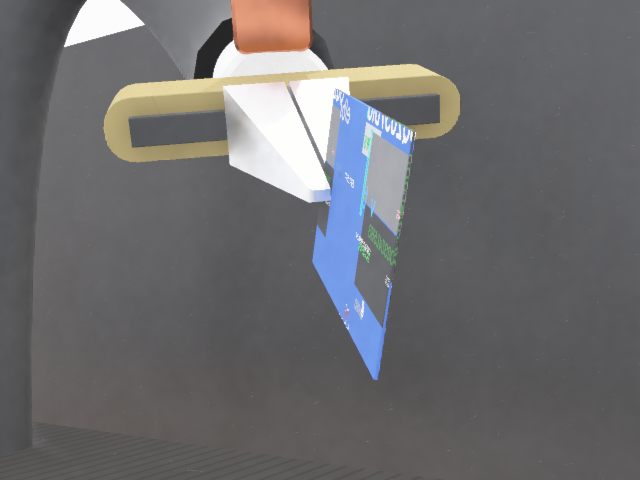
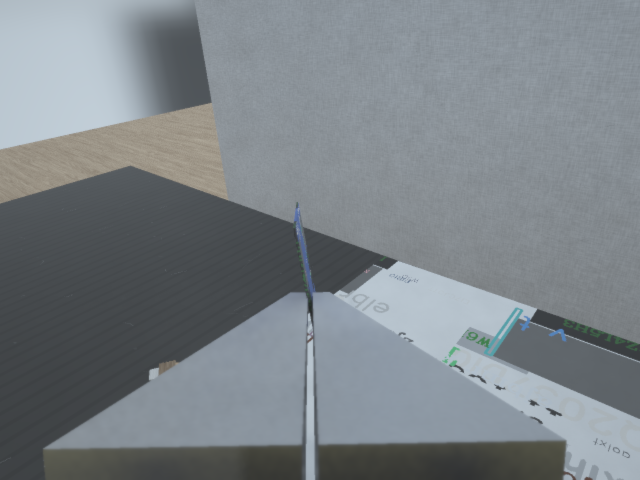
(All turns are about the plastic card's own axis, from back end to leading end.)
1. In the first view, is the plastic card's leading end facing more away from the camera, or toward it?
toward

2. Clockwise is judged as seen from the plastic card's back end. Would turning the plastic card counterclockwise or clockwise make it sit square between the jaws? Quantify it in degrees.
11 degrees clockwise

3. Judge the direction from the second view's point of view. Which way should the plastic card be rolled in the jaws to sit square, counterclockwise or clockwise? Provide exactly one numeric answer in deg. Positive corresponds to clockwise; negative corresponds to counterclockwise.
11

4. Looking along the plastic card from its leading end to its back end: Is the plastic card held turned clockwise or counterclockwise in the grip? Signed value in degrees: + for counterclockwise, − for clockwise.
-11
